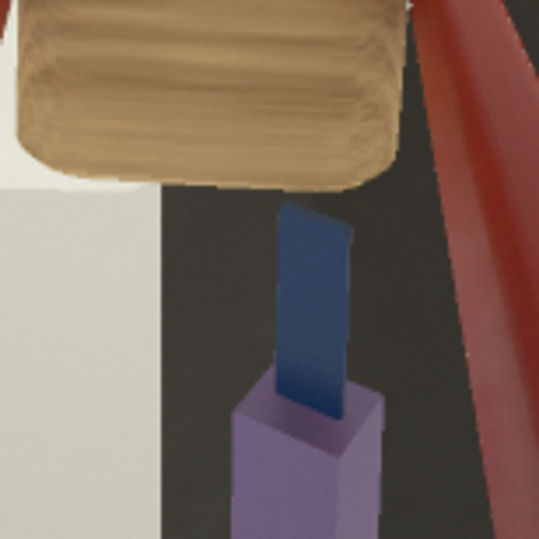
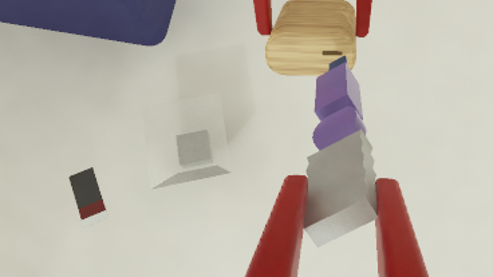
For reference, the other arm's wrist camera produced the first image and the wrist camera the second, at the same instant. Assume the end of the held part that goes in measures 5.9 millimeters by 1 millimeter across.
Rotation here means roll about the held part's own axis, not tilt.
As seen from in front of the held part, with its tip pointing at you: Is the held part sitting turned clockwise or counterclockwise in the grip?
Clockwise
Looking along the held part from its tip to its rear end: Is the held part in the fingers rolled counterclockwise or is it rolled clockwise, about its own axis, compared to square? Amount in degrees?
31.7 deg clockwise
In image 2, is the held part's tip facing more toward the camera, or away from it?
Away
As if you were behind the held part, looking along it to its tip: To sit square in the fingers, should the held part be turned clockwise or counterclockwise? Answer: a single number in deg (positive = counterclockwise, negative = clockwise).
-31.7
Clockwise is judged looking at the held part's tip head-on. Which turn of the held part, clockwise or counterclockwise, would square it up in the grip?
Counterclockwise
